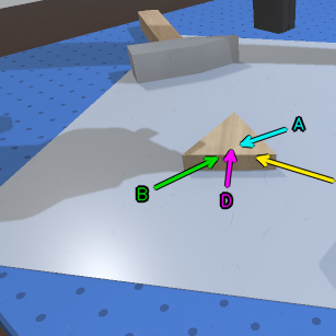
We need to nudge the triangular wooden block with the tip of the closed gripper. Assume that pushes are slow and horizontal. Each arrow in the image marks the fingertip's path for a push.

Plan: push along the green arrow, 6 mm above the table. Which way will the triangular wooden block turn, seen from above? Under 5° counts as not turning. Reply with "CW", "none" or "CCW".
CW
